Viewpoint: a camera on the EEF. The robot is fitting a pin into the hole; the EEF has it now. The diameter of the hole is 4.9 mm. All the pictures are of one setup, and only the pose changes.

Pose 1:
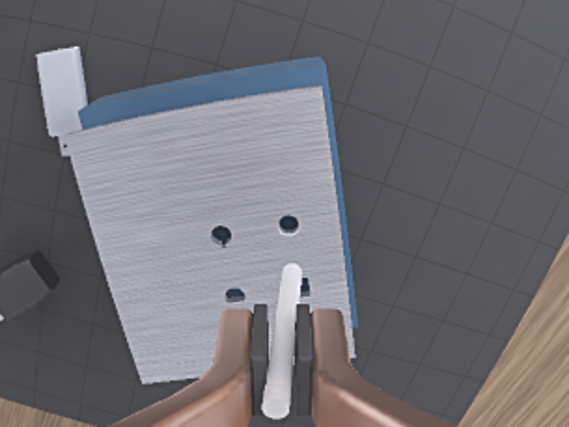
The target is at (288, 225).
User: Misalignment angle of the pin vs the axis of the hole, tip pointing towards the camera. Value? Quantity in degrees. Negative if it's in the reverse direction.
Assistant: 2
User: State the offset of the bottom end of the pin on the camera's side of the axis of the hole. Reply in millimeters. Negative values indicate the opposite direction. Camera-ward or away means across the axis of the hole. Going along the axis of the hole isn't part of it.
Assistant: -3.7
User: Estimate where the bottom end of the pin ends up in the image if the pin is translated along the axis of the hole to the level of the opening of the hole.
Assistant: (291, 239)

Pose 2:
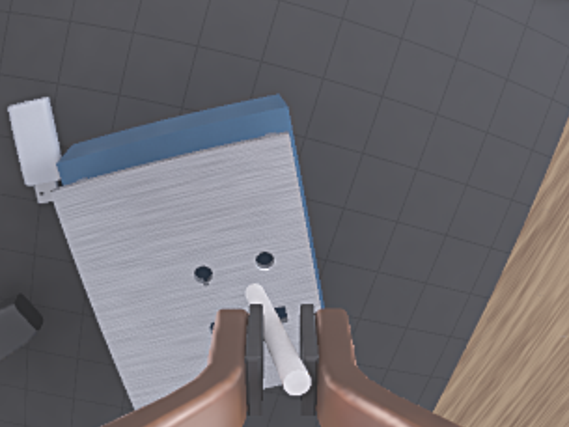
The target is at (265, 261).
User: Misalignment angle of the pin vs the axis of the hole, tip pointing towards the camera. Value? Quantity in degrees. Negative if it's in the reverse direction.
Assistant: -10
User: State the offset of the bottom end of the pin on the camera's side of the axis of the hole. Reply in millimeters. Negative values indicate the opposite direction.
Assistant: 5.1
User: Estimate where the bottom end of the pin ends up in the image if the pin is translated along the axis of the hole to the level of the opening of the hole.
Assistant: (247, 245)
